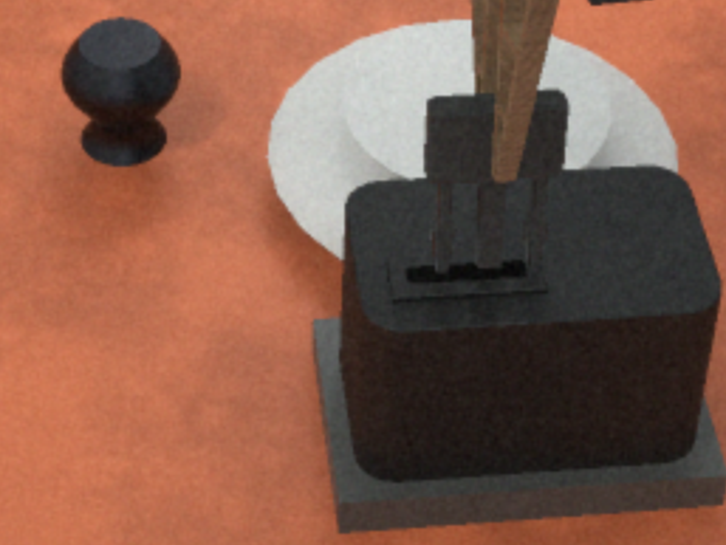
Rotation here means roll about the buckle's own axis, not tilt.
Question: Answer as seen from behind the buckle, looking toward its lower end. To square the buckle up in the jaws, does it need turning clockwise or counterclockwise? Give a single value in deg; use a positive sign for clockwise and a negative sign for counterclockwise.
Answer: -5

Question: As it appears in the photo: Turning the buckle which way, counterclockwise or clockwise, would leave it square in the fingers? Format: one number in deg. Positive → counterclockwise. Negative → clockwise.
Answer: 5

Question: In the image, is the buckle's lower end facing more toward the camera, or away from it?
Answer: away
